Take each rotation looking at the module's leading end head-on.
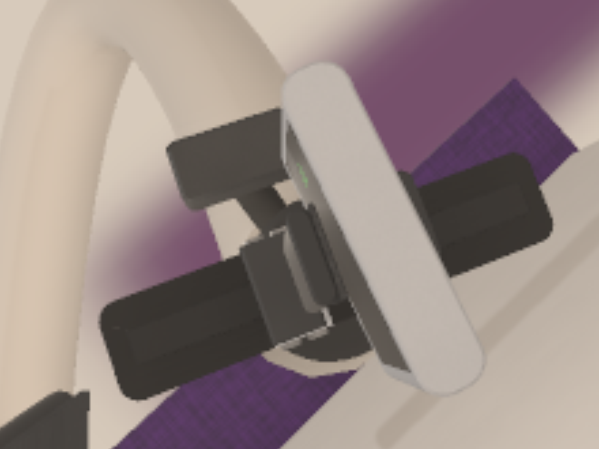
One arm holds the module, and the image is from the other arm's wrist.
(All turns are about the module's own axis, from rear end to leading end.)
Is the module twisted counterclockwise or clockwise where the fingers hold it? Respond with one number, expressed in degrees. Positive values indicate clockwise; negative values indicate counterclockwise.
-5

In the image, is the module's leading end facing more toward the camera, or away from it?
toward
